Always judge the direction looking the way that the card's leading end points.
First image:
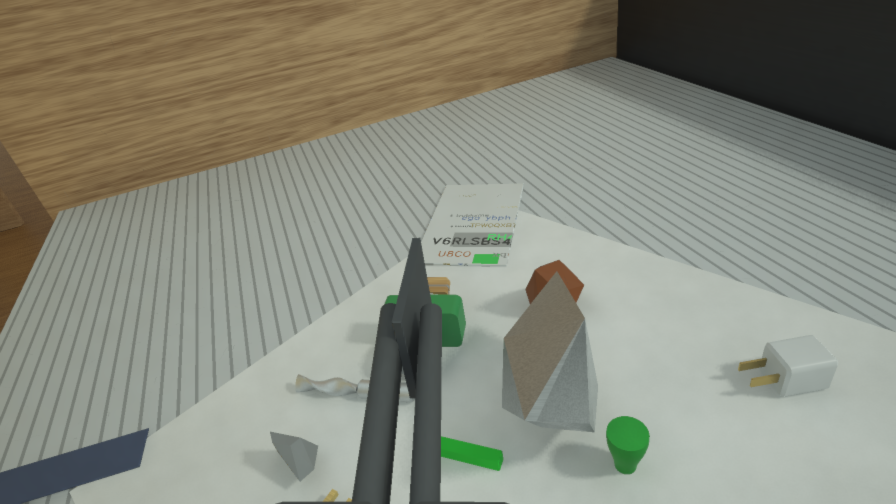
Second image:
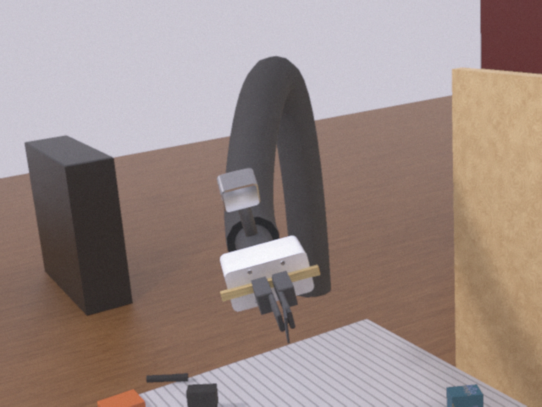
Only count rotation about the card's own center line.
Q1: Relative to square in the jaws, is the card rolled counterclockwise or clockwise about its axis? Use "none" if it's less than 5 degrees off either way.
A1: counterclockwise
